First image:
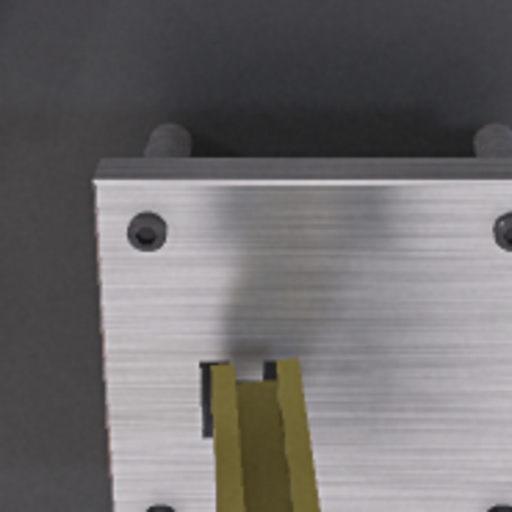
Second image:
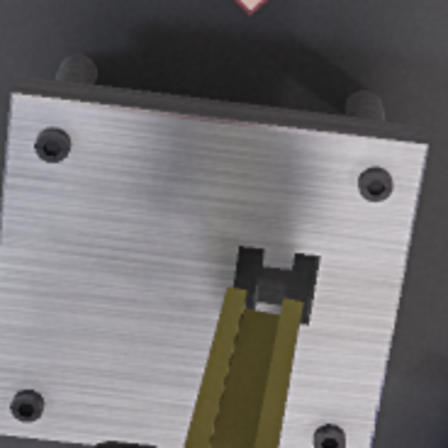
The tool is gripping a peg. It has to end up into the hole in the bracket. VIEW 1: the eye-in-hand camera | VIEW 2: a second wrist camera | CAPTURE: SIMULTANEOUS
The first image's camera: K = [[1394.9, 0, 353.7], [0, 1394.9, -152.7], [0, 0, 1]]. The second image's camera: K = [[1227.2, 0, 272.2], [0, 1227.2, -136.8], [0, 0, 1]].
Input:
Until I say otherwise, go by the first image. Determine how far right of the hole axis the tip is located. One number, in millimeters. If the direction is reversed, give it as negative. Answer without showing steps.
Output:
+0.9
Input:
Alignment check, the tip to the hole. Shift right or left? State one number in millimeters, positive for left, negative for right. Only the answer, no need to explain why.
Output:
+0.9
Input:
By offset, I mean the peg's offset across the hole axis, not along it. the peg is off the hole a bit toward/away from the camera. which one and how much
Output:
toward, 3.2 mm
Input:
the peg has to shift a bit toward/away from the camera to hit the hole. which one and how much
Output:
away, 3.2 mm
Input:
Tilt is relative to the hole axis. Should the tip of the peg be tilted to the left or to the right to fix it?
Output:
The tip should be tilted to the right.
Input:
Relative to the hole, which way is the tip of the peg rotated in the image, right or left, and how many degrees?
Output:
Left, 7 degrees
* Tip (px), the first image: (255, 396)
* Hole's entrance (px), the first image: (246, 400)
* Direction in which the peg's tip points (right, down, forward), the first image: [-0.13, -0.26, 0.96]
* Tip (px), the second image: (260, 324)
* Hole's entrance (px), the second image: (274, 286)
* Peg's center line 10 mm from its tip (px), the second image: (248, 381)
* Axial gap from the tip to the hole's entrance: 3.4 mm
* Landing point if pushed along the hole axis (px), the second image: (260, 306)
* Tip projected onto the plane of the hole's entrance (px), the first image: (257, 376)
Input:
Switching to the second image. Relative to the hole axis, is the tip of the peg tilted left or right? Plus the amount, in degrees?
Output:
7 degrees right
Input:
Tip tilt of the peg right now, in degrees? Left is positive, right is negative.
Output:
-7°
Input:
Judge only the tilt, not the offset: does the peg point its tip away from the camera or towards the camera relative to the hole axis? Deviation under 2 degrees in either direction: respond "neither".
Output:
neither
